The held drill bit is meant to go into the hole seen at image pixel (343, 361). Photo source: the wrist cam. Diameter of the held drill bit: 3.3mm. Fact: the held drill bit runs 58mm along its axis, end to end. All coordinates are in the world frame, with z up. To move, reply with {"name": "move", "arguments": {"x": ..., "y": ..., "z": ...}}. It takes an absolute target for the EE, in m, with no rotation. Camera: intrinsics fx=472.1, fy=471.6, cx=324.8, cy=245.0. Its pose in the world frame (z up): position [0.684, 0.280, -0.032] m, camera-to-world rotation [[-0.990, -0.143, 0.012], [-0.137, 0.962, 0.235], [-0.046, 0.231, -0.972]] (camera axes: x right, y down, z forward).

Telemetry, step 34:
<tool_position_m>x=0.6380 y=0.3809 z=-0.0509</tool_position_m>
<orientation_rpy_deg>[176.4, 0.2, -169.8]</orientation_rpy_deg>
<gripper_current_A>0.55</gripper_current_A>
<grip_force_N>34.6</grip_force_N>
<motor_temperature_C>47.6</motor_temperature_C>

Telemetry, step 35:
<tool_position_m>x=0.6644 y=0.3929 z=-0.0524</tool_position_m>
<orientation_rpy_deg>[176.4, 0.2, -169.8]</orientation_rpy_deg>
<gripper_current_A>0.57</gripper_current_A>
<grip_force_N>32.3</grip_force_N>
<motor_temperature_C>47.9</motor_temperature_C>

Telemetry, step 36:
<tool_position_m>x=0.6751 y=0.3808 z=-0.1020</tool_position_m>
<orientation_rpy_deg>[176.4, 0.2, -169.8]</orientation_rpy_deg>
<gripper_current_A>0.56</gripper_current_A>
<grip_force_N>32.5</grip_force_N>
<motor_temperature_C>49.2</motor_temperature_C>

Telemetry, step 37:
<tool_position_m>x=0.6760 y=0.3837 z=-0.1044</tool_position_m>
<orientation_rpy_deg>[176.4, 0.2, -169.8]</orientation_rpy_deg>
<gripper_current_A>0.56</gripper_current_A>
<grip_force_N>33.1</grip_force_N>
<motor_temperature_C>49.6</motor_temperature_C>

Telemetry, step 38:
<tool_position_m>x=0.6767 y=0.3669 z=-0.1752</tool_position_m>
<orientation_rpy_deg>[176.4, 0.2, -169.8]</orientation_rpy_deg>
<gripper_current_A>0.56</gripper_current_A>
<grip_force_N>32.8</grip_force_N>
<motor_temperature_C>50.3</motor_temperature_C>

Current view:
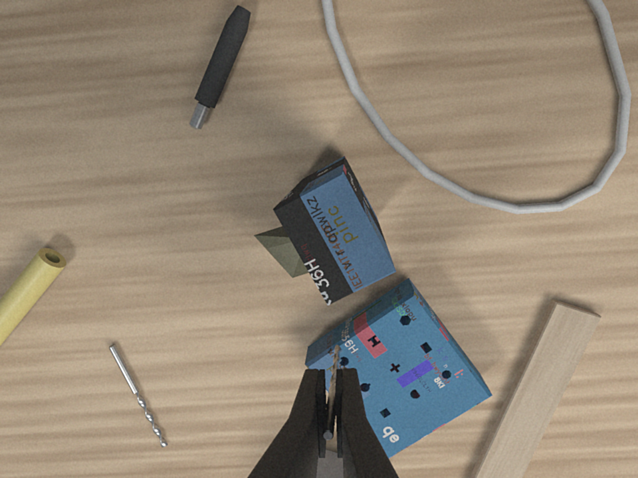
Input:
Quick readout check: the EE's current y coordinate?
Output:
0.3669 m
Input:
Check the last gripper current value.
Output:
0.56 A
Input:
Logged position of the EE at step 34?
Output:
x=0.6380 y=0.3809 z=-0.0509
